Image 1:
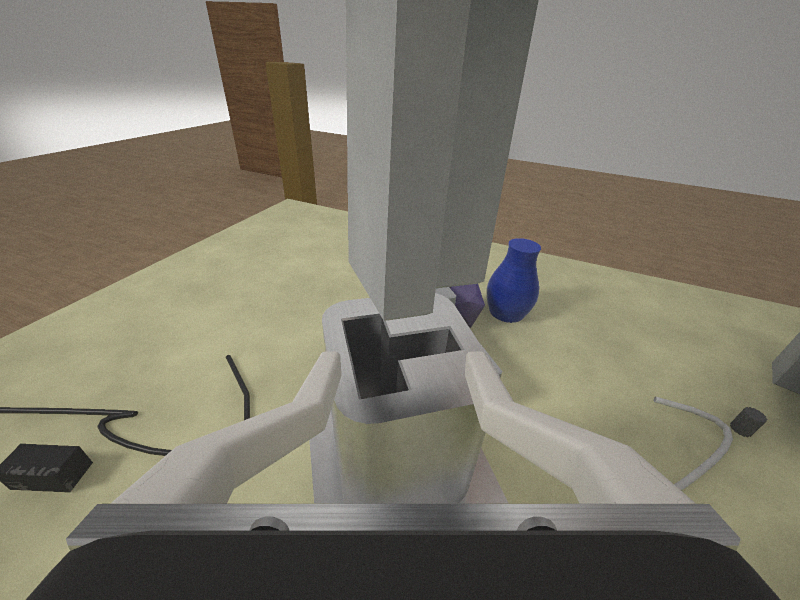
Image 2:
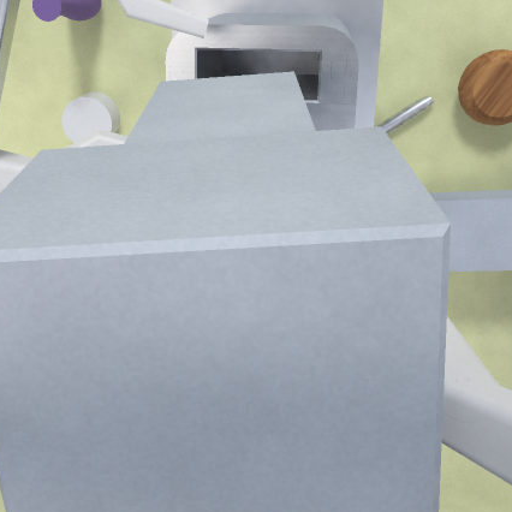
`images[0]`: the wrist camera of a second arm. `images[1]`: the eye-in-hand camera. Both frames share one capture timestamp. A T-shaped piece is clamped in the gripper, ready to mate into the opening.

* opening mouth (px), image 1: [405, 345]
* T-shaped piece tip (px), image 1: [422, 283]
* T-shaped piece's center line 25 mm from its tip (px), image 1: [430, 203]
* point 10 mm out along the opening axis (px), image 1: [406, 324]
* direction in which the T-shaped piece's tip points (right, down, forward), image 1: [-0.06, 0.87, 0.49]
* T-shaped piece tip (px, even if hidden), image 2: [231, 139]
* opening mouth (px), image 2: [256, 112]
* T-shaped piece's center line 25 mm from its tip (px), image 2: [230, 165]
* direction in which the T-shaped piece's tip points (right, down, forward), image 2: [0.04, -0.35, 0.93]
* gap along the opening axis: 30 mm
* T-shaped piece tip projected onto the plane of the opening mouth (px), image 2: [242, 119]
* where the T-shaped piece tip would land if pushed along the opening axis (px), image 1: [415, 352]
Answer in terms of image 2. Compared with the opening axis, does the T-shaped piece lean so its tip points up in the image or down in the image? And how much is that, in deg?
3 degrees up
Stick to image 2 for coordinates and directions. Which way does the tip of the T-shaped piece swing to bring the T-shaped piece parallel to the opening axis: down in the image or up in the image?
down
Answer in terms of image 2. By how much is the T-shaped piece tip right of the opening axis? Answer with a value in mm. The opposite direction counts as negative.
-5
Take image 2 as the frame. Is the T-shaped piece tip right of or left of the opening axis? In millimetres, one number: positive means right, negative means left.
-5
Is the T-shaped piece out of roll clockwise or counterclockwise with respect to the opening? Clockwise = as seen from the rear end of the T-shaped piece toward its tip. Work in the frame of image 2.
counterclockwise
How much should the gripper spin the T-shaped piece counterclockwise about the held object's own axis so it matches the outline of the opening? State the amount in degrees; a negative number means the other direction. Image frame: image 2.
-5
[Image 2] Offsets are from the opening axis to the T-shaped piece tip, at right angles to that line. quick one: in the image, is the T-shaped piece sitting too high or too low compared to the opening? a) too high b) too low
b
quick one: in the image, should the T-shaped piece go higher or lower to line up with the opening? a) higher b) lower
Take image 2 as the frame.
a
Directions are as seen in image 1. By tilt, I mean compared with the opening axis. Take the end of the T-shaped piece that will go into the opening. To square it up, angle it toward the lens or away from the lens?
Away from the lens
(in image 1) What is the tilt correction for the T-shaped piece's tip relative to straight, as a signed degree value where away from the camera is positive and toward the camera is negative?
+7°
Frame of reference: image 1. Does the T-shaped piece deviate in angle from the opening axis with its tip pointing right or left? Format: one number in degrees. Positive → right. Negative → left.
0
